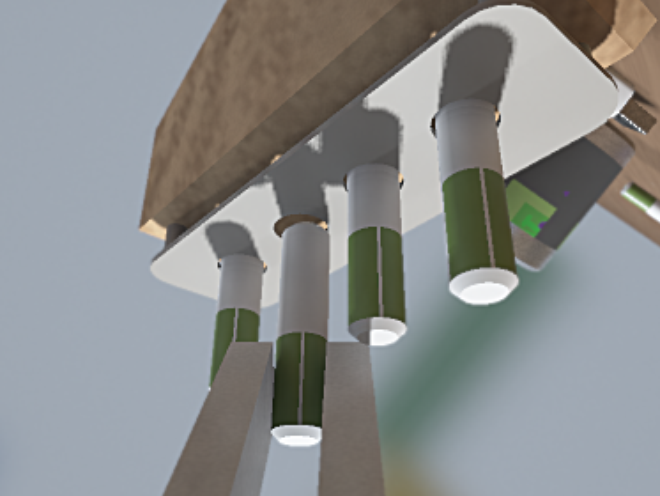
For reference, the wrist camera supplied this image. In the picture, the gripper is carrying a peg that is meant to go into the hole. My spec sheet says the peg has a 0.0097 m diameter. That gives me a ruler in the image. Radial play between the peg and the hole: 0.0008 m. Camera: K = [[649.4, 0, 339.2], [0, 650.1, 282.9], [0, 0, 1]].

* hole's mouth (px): (300, 229)

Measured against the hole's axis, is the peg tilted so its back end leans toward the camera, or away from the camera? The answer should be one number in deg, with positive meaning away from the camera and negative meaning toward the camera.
-1

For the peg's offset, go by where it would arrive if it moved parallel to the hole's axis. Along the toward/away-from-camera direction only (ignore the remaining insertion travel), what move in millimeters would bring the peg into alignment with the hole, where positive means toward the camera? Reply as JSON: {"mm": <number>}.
{"mm": -1.9}

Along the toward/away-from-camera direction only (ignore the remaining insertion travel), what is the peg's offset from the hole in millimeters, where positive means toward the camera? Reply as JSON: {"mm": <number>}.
{"mm": 1.9}
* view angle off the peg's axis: 57°
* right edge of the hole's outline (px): (328, 230)
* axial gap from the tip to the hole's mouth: 1.5 mm

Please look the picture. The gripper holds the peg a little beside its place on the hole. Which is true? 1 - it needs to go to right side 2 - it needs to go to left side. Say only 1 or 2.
2

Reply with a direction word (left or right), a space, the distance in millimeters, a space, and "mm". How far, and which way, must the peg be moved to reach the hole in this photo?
left 1.2 mm
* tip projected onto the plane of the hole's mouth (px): (306, 224)
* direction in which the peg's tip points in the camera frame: [0.01, -0.88, 0.47]
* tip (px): (306, 230)
